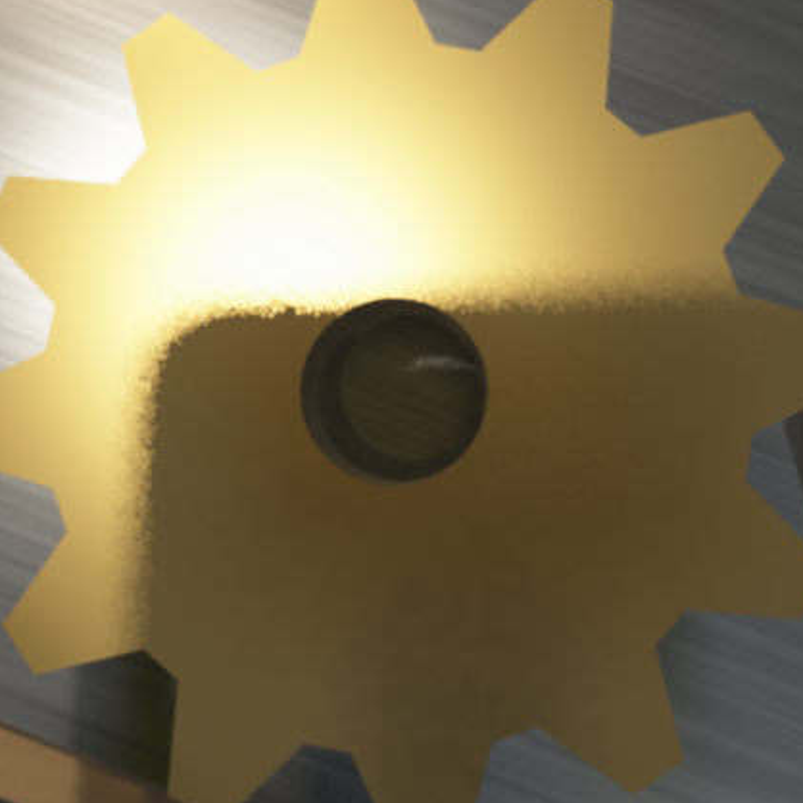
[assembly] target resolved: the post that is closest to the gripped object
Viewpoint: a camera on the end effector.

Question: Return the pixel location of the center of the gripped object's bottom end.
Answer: [400, 397]

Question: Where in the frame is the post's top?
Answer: [413, 387]

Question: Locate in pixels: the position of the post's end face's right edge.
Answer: [486, 387]

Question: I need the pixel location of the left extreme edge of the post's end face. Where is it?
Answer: [340, 387]

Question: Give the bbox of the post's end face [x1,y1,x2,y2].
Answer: [340, 314, 486, 460]

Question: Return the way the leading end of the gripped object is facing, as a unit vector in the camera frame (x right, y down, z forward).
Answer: [0.04, 0.08, 1.00]

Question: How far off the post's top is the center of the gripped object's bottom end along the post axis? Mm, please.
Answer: Unclear when looking along the axis: probably 0 to 11 mm. A look from the side would settle it.

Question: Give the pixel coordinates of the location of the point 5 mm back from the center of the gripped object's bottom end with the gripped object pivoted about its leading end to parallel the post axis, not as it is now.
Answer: [401, 396]

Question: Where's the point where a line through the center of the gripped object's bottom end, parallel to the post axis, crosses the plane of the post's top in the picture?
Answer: [400, 398]

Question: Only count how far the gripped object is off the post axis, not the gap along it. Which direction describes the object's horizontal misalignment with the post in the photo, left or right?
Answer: Left

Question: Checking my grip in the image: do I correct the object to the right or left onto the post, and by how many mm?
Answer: Right, 1 mm

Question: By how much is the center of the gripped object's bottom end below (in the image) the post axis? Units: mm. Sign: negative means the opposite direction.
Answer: 1

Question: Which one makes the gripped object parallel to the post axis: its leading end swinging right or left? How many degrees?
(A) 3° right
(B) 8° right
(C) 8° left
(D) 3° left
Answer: D

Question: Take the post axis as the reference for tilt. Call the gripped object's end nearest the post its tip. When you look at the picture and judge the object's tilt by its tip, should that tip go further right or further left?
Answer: The tip should go further left.
